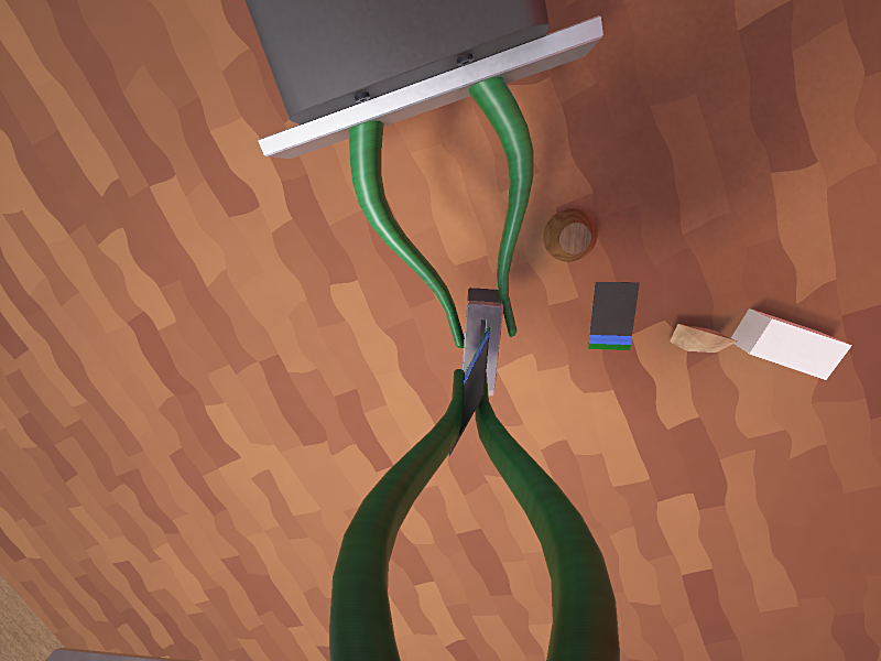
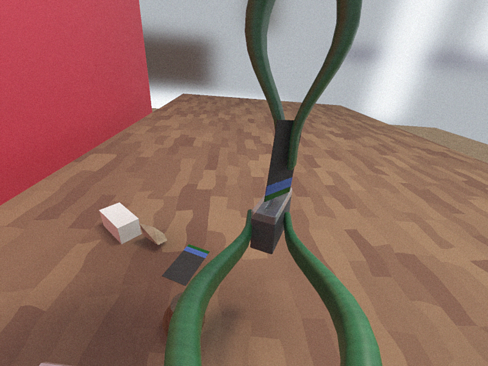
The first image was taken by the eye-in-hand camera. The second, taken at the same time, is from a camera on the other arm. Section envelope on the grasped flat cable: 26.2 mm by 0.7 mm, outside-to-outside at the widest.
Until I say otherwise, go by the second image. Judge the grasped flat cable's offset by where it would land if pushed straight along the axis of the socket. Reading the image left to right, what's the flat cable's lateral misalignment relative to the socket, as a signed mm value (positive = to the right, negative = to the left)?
+2 mm

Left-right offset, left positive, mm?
-2 mm

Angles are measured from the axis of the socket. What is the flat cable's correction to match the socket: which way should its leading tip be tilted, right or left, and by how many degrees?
Right, 5 degrees

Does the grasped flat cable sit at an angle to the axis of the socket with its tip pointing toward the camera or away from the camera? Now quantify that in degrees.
4° toward

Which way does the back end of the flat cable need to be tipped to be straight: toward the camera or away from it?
The back end needs to be tipped toward the camera.

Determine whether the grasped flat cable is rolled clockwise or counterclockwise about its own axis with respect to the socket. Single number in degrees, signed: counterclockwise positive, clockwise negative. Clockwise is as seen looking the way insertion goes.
-19

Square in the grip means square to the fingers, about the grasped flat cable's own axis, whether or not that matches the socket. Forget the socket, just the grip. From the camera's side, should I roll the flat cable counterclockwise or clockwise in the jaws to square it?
counterclockwise

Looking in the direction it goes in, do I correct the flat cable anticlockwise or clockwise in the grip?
anticlockwise

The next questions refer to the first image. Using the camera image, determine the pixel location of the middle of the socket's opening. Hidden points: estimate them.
[481, 352]

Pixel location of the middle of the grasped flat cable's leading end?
[475, 353]

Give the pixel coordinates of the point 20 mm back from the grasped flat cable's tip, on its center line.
[472, 380]

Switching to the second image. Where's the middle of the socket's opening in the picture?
[273, 197]

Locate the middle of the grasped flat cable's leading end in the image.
[277, 196]

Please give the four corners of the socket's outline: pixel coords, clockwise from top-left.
[278, 188], [281, 189], [268, 209], [265, 208]

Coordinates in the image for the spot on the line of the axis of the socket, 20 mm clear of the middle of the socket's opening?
[276, 167]

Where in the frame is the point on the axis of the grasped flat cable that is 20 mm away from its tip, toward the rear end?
[283, 165]

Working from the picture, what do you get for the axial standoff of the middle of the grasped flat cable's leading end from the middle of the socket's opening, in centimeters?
0.1

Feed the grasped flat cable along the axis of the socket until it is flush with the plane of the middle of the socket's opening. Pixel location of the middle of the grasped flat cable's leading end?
[277, 198]

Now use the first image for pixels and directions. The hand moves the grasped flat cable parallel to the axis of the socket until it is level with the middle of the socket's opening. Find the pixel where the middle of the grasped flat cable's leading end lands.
[475, 352]
